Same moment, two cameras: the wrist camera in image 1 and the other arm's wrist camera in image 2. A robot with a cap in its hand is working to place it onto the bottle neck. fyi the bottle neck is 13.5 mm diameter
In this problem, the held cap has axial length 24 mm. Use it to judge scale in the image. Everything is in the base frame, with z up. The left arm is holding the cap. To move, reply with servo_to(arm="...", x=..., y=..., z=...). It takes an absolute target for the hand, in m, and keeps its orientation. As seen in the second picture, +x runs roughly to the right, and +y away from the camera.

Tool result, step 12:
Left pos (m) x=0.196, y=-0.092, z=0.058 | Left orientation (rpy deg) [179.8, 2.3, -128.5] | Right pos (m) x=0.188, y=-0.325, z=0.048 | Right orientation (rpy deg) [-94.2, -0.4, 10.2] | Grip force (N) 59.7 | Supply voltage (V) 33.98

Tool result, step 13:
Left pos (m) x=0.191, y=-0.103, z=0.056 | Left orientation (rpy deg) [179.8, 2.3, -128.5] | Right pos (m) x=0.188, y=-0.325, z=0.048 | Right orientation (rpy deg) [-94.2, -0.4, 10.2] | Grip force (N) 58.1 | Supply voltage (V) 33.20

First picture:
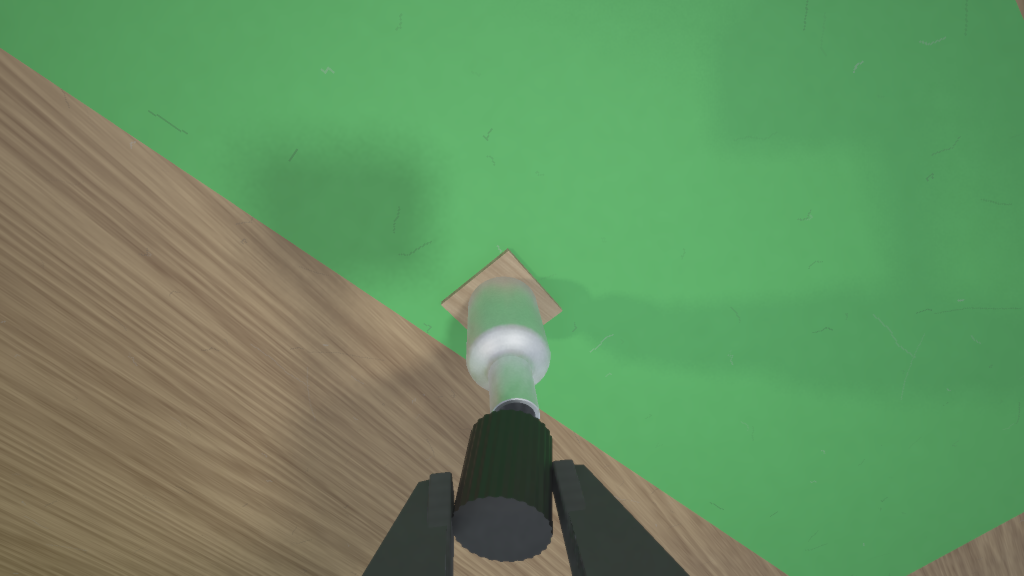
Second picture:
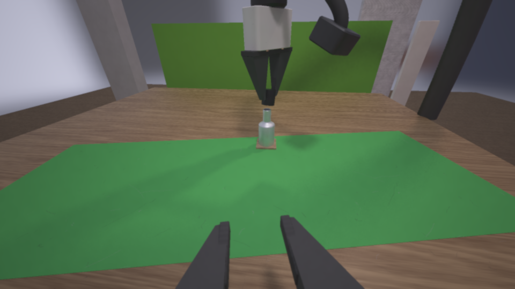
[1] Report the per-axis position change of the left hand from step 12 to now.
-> x=-0.005, y=-0.011, z=-0.002
